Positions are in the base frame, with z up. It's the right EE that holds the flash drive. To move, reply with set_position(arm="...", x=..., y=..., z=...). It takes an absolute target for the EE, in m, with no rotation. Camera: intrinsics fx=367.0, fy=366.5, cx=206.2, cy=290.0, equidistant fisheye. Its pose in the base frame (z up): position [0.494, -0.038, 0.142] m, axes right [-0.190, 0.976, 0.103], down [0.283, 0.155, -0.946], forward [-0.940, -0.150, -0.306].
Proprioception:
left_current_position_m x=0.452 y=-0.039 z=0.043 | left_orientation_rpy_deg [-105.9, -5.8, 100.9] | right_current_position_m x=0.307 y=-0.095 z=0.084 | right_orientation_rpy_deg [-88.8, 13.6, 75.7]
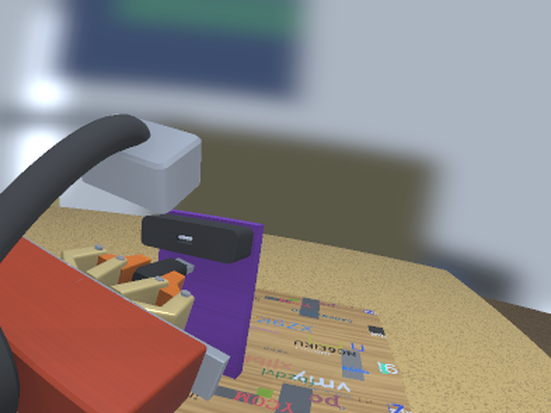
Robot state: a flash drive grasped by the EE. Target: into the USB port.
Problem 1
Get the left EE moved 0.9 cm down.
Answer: set_position(arm="left", x=0.452, y=-0.039, z=0.034)
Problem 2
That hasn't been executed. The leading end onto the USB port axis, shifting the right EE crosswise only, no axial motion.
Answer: set_position(arm="right", x=0.305, y=-0.100, z=0.099)
